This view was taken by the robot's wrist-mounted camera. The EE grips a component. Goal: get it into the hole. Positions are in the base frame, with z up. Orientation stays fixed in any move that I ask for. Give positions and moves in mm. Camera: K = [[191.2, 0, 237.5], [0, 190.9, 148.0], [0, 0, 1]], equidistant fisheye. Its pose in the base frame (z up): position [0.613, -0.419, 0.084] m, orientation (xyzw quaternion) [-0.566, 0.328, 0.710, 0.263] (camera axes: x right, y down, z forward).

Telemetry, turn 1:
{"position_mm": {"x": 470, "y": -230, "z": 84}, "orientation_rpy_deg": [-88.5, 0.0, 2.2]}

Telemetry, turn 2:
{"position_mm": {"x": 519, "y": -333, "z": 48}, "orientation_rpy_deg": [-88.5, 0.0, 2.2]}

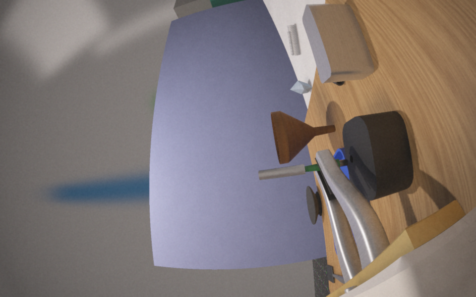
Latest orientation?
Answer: [-88.5, 0.0, 2.2]
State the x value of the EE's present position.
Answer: 519
